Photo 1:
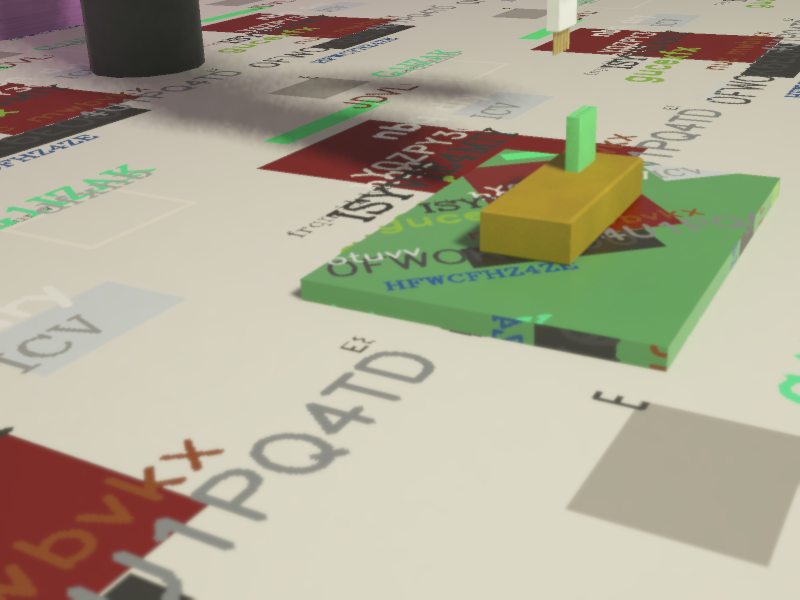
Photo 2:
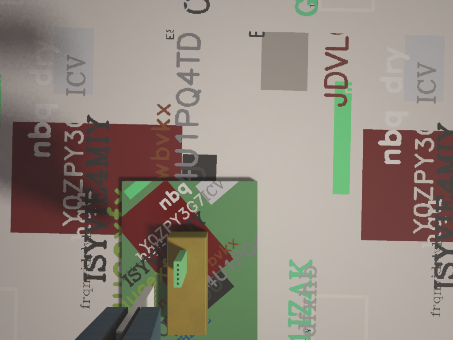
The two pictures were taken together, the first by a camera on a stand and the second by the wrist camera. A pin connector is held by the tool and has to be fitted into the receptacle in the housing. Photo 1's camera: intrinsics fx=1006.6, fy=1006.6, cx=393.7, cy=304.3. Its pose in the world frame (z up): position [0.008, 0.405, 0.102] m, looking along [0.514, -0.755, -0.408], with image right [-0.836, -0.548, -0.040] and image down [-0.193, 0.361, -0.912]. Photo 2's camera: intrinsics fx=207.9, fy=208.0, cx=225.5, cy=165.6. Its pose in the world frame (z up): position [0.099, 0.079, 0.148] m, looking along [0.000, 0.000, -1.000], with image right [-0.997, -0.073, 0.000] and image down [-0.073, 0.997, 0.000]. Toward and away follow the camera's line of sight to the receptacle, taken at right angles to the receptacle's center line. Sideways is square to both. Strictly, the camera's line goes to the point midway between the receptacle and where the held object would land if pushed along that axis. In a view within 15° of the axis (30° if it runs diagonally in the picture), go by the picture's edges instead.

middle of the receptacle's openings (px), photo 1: (582, 111)
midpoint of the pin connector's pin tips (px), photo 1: (560, 51)
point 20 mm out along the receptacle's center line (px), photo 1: (584, 39)
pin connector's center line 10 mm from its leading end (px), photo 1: (561, 15)
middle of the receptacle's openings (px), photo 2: (177, 274)
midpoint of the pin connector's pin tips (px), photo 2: (155, 292)
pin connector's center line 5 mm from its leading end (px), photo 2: (151, 299)
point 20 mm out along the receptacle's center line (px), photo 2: (167, 297)
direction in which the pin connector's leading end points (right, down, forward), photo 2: [0.00, 0.00, 1.00]
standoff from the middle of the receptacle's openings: 16.3 mm
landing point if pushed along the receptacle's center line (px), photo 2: (165, 274)
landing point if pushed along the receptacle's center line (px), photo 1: (559, 109)
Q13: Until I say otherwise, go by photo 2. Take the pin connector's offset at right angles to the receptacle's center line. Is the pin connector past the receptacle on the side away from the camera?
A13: Yes
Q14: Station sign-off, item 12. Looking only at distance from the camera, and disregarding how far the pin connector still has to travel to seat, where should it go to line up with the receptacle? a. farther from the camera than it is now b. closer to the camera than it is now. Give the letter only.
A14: b
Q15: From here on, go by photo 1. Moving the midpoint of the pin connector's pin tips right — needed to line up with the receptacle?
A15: yes
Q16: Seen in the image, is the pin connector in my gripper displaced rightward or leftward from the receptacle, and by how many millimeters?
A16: Leftward, 6.4 mm
